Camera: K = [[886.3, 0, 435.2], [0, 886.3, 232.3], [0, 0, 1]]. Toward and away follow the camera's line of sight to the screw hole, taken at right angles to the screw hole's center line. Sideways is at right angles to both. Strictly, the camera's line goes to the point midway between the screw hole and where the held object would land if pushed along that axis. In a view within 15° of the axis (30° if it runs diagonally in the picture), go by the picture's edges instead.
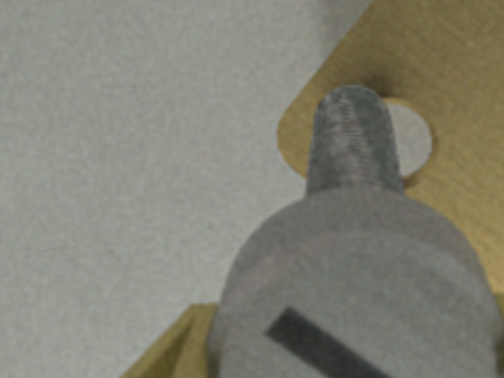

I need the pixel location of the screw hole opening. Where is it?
(390, 145)

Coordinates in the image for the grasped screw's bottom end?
(352, 121)

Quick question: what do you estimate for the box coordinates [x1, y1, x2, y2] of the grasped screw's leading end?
[317, 86, 387, 155]

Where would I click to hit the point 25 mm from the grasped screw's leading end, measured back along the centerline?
(353, 148)

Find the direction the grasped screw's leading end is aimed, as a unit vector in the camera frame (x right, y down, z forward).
[-0.09, -0.37, 0.93]

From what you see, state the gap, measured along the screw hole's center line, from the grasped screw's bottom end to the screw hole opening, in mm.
2.5 mm

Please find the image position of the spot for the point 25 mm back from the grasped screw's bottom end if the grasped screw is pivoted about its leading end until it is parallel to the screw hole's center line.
(336, 149)

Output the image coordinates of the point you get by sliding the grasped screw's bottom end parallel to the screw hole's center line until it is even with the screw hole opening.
(354, 118)

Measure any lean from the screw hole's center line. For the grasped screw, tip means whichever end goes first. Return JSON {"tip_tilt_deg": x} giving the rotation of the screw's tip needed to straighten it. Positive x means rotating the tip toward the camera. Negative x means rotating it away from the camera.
{"tip_tilt_deg": 4}

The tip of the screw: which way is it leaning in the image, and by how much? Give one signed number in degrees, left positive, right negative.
8°

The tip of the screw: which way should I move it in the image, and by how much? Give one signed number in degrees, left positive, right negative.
-8°

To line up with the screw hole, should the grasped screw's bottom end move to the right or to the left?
right

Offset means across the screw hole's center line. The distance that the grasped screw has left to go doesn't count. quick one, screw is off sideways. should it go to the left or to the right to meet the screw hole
to the right

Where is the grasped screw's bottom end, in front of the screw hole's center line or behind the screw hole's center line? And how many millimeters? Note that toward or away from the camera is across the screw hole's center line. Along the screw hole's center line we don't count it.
in front, 2.3 mm

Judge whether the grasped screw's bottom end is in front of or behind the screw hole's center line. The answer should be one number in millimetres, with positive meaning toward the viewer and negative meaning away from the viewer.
2.3

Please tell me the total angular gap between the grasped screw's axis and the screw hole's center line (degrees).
9 deg
